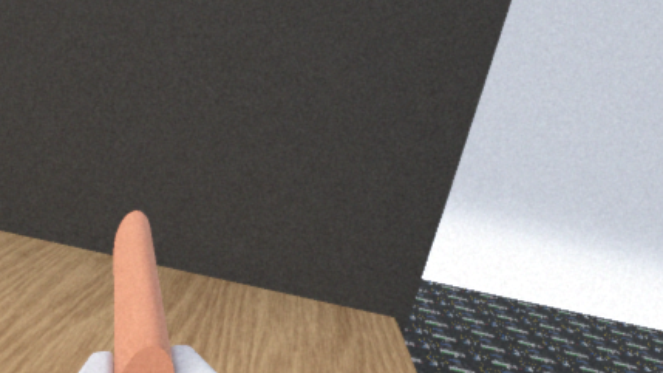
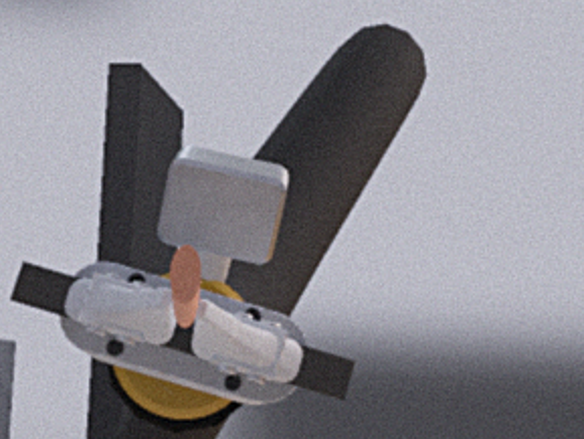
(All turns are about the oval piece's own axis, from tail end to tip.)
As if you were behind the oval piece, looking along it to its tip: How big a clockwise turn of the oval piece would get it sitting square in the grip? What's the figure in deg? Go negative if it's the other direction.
-14
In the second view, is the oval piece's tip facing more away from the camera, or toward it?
Toward
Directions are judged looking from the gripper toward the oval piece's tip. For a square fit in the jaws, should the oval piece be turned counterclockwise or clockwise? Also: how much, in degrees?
Counterclockwise, 14°
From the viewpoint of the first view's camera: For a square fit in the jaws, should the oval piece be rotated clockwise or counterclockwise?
Counterclockwise
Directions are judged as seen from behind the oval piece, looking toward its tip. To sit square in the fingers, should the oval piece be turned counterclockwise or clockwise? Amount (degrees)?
Counterclockwise, 14°
